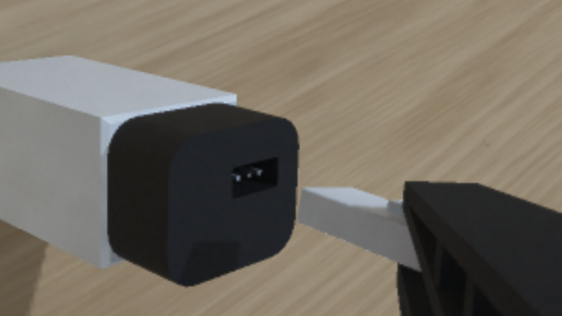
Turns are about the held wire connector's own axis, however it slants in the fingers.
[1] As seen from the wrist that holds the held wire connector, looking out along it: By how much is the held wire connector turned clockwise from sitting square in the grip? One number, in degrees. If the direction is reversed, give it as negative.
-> 10
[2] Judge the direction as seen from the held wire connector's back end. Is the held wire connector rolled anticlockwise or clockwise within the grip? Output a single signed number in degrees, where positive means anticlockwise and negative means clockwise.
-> -10
